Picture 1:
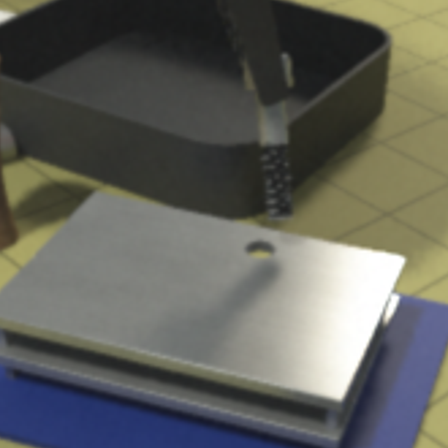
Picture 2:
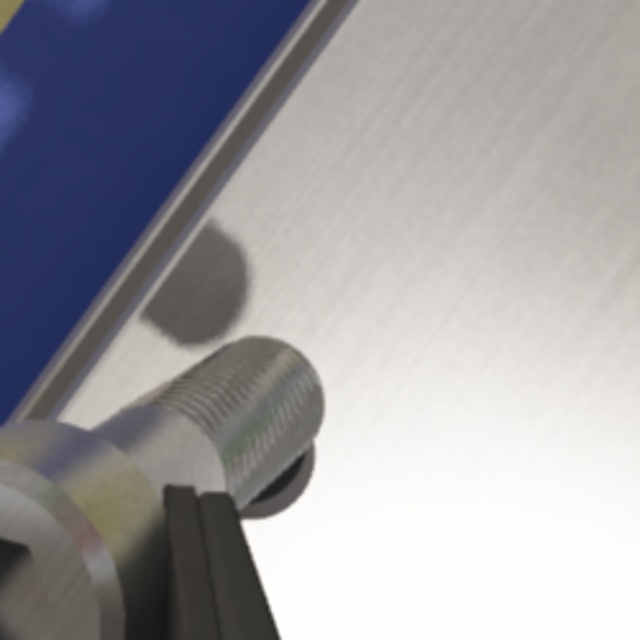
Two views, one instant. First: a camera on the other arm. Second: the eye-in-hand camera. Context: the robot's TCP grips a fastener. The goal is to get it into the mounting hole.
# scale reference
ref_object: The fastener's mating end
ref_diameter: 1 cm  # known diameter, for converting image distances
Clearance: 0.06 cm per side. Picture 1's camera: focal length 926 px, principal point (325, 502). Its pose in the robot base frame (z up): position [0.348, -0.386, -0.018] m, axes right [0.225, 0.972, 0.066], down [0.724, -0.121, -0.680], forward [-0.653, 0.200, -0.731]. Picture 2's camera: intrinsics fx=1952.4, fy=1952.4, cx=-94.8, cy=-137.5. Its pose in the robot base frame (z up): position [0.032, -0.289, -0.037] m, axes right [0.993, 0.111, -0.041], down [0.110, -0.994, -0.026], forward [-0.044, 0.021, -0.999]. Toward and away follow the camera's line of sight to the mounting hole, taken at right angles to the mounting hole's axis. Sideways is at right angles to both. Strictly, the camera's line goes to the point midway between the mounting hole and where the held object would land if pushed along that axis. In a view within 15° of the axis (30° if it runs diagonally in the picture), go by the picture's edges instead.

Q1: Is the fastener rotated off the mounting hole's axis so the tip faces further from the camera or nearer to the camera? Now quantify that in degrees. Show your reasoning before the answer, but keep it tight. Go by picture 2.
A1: Tip at (265, 396)
30 mm back along its center line: (128, 498)
If it were straight, that would be at (334, 516)
The difference has a component of 95.5 px nearer to the camera
At about 16.09 px/mm, that's 95.5 / 16.09 = 5.9 mm
Its back end leans asin(5.9 / 30) = 11° that way, so its tip points further from the camera
=> Further, 11°
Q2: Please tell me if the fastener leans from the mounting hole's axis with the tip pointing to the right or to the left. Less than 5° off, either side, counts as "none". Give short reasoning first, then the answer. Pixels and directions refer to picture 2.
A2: Tip at (265, 396)
30 mm back along its center line: (128, 498)
If it were straight, that would be at (334, 516)
The difference has a component of 176.0 px to the left
At about 15.85 px/mm, that's 176.0 / 15.85 = 11.1 mm
Its back end leans asin(11.1 / 30) = 22° that way, so its tip points to the right
=> Right
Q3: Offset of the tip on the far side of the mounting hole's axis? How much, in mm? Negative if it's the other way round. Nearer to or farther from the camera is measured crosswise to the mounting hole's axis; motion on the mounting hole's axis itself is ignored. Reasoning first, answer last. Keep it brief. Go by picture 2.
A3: Picture 2: tip at (265, 396), mounting hole at (248, 453)
Picture 1: tip at (281, 218), mounting hole at (260, 249)
Let g be the gap along the axis, d the offset away from picture 2's camera, and s the offset to the right in picture 2
s ≈ 3.3 mm
In picture 2 it looks -3.2 mm out along the axis: 0.29 g + 0.96 d - 0.03 s = -3.2
In picture 1 it looks 10.9 mm out along the axis: 0.85 g - 0.37 d - 0.37 s = 10.9
Solving: g = 11.4 mm, d = -6.7 mm
=> -6.7
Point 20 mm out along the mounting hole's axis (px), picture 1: (261, 198)
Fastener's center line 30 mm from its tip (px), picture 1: (272, 127)
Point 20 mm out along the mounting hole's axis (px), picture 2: (285, 529)
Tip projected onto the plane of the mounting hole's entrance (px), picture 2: (246, 363)
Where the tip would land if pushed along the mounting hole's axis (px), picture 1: (280, 246)
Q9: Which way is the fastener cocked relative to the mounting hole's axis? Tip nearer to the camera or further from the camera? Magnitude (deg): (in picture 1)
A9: Nearer, 24°
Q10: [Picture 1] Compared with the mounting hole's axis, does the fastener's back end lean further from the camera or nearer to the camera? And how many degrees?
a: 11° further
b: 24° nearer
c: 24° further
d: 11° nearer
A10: c
